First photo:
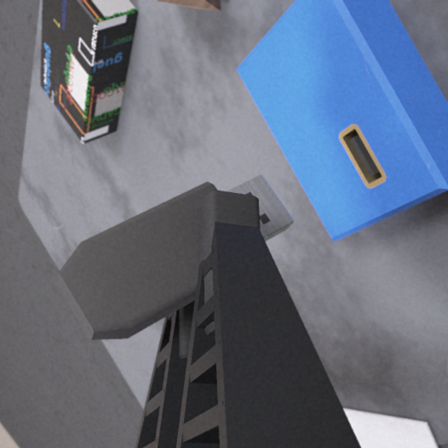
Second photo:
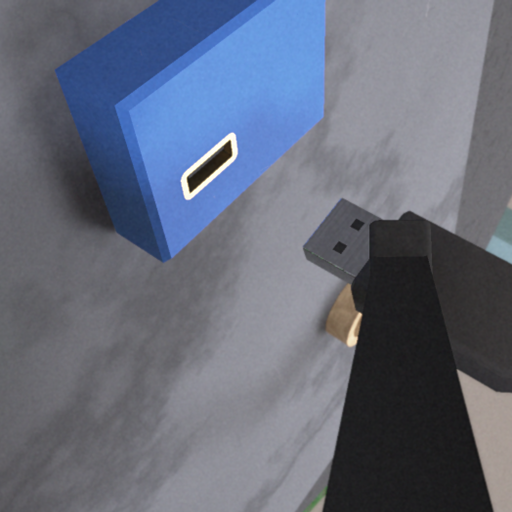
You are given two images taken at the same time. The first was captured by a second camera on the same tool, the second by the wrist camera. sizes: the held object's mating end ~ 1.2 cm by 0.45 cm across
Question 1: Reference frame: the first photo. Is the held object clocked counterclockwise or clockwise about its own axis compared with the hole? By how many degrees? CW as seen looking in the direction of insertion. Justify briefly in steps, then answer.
Across its tip, its midline runs from [258, 178] to [291, 225]
Matched to the hole, that would run from [260, 176] to [288, 227]
So it's rolled about 10° counterclockwise
So: counterclockwise, 10°
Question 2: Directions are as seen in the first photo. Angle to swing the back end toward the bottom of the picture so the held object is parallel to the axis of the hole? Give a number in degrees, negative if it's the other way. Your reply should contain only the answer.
0
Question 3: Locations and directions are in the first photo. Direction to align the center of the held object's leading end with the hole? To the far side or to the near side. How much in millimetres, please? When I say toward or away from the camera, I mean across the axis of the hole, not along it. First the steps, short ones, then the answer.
The first photo: tip at [274, 201], hole at [362, 156]
The second photo: tip at [323, 228], hole at [210, 166]
Let g be the gap along the axis, d the offset away from the first photo's camera, and s the offset downward in the first photo
s ≈ -0.1 mm
In the first photo it looks 19.5 mm out along the axis: 0.72 g + 0.7 d = 19.5
In the second photo it looks 21.7 mm out along the axis: 0.86 g - 0.42 d - 0.29 s = 21.7
Solving: g = 25.8 mm, d = 1.3 mm
So: near side, 1.3 mm
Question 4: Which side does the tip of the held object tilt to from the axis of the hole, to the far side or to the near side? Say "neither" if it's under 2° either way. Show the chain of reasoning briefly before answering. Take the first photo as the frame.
If it were straight, the held object would be seen about 55° from end-on
It's seen about 58° from end-on
Its back end leans 58 - 55 = 3° to the far side, so its tip points to the near side
So: near side
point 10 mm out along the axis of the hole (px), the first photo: [331, 172]
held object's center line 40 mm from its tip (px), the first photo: [105, 290]
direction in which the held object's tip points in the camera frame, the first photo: [0.80, -0.43, 0.42]
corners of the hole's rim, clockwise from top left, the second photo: [185, 177], [230, 137], [233, 155], [189, 194]
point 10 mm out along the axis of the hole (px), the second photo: [252, 191]
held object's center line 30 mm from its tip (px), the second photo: [471, 309]
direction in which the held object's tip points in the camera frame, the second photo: [-0.84, -0.47, 0.28]
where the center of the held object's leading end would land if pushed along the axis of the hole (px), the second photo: [209, 160]
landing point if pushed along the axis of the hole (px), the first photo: [358, 158]
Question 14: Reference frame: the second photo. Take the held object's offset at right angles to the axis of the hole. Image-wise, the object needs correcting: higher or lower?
Lower
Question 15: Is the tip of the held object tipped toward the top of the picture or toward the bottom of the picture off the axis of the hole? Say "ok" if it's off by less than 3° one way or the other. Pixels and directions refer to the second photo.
ok
